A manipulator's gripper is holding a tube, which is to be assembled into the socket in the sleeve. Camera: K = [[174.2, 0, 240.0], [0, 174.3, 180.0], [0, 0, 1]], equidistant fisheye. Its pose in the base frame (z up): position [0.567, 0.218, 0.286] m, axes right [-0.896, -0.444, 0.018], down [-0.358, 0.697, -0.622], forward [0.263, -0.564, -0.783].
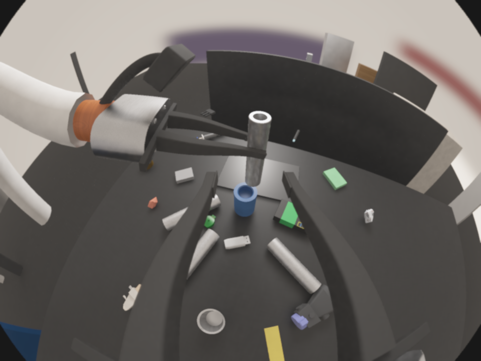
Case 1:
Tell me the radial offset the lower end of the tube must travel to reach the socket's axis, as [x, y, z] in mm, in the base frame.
[9.2, 2.5, 0.0]

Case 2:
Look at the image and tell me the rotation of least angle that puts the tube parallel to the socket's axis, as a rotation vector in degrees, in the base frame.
[1, 1, 0]

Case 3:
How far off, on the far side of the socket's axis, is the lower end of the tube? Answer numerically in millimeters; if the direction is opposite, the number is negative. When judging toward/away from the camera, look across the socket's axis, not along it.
-0.8
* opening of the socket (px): (245, 191)
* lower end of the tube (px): (252, 180)
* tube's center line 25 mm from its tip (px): (254, 169)
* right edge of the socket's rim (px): (253, 192)
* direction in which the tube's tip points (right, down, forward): [-0.02, 0.61, 0.79]

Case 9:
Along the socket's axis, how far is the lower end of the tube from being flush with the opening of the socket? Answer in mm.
Hard to tell from this far: probably 8 to 38 mm. A closer look would settle it.
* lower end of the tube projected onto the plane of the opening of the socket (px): (251, 192)
